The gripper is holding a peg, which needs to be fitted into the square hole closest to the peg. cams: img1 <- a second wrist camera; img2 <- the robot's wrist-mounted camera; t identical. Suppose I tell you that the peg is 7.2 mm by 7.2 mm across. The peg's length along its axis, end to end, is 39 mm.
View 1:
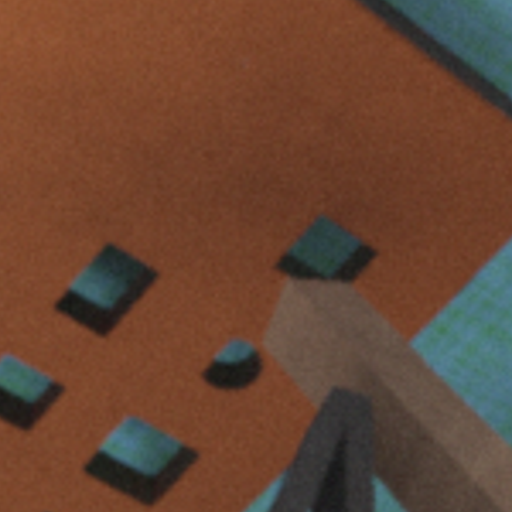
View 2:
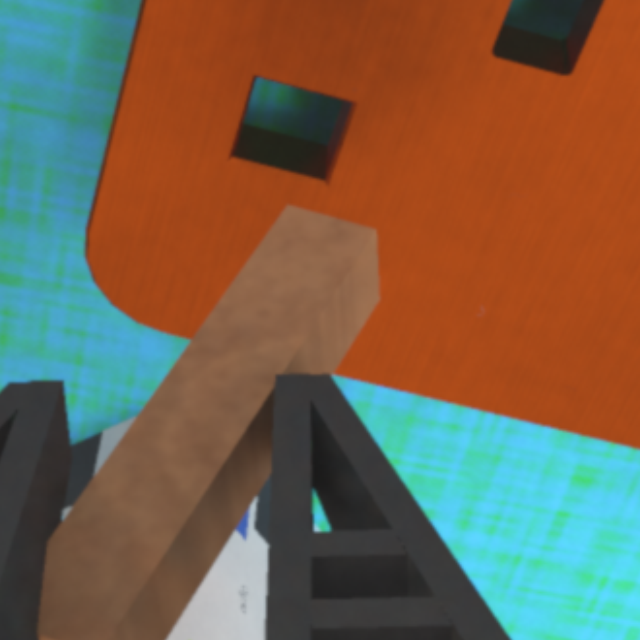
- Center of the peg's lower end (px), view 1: (306,313)
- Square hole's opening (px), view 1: (327,261)
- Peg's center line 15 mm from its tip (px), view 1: (386,400)
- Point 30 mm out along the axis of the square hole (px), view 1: (352,442)
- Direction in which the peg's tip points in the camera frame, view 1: [-0.52, -0.49, 0.70]
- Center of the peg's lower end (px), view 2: (334,252)
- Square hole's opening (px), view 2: (291,132)
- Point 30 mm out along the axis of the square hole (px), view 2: (266,376)
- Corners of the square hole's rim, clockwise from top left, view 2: (256,79), (352,104), (325,183), (232,159)
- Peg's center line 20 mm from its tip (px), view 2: (207,442)
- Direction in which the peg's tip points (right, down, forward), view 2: [0.44, -0.67, 0.60]
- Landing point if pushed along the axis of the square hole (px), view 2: (340,149)
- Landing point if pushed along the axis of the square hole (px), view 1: (297,238)
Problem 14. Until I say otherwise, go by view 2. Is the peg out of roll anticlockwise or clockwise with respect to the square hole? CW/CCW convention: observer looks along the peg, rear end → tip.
Anticlockwise
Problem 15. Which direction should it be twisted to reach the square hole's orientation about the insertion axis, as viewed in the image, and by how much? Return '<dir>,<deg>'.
clockwise,17.5
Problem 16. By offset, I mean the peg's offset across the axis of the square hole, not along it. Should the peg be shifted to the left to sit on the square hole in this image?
Yes
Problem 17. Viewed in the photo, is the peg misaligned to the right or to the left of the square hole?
Right
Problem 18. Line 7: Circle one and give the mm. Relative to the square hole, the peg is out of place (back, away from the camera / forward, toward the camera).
Back, away from the camera, 1 mm
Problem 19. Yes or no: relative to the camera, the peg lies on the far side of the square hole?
Yes
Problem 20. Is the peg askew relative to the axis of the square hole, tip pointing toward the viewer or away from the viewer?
Toward
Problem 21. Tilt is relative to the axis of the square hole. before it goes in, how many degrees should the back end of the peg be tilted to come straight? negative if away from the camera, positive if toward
+10.0°
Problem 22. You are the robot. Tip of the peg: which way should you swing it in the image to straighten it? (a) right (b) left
b
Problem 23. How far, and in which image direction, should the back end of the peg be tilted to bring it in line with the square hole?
22.5° to the right
